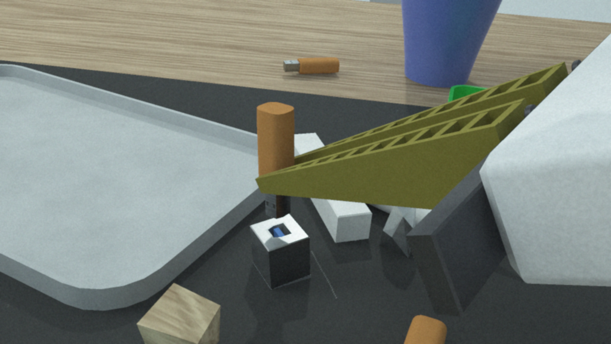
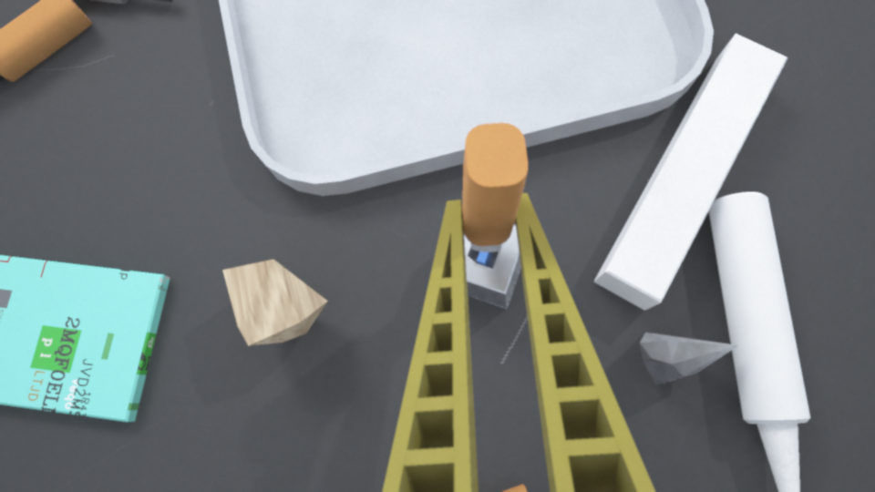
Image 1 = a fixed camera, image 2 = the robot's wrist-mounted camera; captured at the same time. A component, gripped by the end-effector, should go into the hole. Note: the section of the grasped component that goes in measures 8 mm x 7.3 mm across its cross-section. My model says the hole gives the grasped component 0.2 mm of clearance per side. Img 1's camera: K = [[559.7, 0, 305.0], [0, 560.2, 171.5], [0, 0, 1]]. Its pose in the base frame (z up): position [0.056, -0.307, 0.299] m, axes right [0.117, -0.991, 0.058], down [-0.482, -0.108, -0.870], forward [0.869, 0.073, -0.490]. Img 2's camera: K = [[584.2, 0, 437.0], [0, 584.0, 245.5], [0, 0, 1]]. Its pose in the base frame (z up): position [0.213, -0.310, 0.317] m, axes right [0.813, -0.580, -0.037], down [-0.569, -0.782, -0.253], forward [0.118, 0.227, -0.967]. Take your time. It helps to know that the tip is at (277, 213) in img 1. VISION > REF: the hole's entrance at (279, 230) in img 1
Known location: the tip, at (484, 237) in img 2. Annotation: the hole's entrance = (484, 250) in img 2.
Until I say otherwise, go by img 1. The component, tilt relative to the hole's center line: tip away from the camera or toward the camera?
toward

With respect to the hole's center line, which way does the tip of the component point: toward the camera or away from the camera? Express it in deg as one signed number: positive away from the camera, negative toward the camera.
-5

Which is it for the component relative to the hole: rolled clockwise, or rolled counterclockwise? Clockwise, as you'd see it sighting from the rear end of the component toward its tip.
counterclockwise

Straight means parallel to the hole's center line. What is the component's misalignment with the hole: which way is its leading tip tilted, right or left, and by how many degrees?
Left, 2 degrees

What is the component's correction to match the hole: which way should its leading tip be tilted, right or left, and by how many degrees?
Right, 2 degrees

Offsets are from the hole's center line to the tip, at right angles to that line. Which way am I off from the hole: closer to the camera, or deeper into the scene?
Deeper into the scene.

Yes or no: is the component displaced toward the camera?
No
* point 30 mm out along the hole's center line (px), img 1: (275, 167)
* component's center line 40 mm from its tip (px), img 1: (275, 120)
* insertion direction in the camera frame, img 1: [0.02, 0.85, 0.53]
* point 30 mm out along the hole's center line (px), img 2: (478, 212)
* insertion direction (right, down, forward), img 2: [0.12, 0.28, 0.95]
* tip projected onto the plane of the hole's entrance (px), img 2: (485, 246)
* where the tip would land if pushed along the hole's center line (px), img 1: (277, 229)
